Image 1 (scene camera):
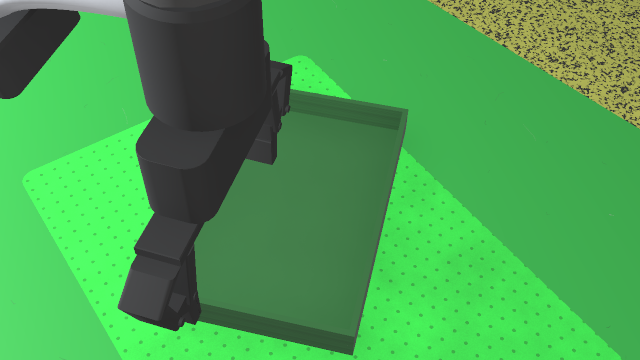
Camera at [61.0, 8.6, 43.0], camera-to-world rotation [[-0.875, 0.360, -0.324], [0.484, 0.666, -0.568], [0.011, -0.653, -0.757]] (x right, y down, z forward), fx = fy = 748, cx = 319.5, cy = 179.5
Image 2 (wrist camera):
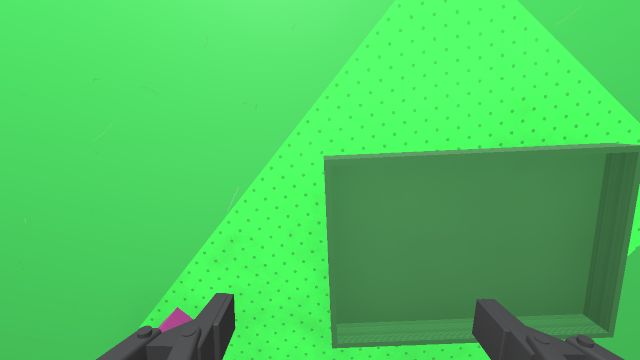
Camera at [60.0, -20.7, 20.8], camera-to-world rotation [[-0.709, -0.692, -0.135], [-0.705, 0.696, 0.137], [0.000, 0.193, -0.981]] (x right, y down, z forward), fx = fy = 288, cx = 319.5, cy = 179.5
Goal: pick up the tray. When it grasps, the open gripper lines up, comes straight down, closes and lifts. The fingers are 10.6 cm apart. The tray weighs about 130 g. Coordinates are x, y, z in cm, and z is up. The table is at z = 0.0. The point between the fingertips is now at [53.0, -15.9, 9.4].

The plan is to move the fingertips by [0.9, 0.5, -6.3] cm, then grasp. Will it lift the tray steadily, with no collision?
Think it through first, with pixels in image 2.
Open fingertips: [247, 245] and [409, 248]
Their height above the table: 3.1 cm
Way in: clear.
Between the pads: nothing. They close 0.7 cm short of it.
Answer: No

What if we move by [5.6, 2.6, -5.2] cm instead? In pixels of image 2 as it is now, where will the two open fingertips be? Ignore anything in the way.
[161, 225] and [336, 228]

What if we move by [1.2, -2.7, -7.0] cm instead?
[279, 206] and [439, 210]

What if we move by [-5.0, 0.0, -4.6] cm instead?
[316, 313] and [485, 317]

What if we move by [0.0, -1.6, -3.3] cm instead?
[272, 253] and [464, 258]
